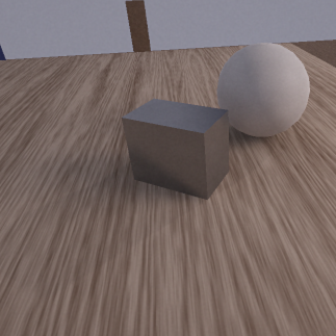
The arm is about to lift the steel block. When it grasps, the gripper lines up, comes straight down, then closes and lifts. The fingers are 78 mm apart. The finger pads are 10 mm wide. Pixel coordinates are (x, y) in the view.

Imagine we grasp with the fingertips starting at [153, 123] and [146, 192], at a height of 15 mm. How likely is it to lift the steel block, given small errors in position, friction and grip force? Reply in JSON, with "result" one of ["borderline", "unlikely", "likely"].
{"result": "borderline"}
